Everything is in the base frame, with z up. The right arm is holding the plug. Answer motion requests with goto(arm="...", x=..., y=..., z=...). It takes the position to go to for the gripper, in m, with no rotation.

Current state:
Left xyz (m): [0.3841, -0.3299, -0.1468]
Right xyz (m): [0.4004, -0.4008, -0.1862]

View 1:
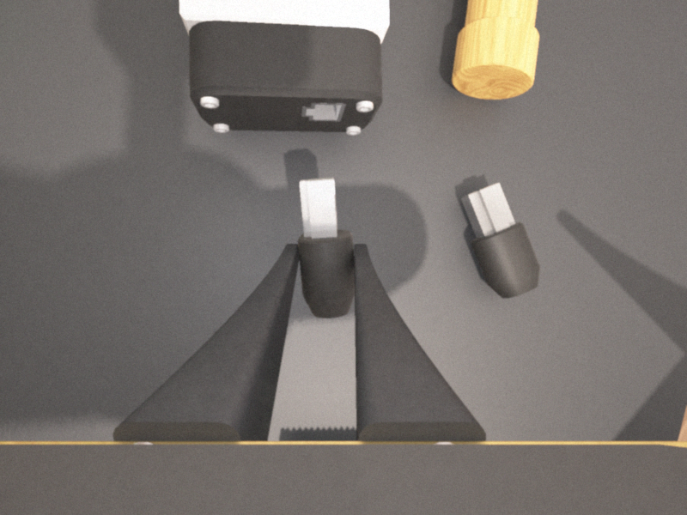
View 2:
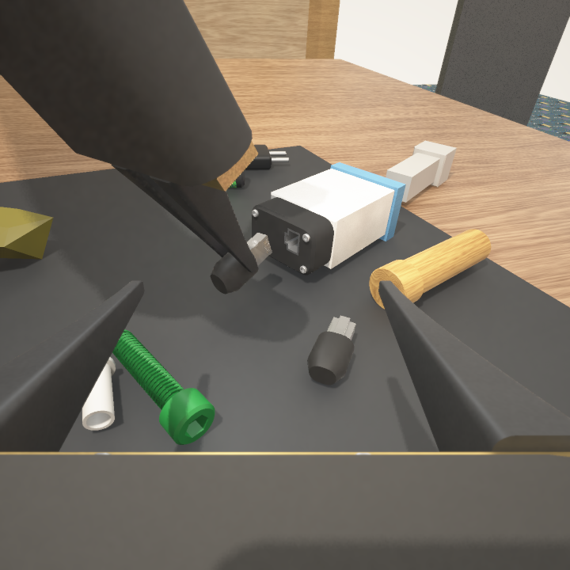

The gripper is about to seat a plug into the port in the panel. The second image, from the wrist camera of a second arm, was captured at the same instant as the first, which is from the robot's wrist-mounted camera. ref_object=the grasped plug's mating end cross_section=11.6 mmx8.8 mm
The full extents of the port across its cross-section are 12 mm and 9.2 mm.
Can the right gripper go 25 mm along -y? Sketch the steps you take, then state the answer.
Now at [0.4004, -0.4008, -0.1862]
Move by [0.0000, -0.0250, 0.0000]
x: 0.4004 + 0.0000 = 0.4004
y: -0.4008 - 0.0250 = -0.4258
z: -0.1862 + 0.0000 = -0.1862
Answer: goto(arm="right", x=0.4004, y=-0.4258, z=-0.1862)
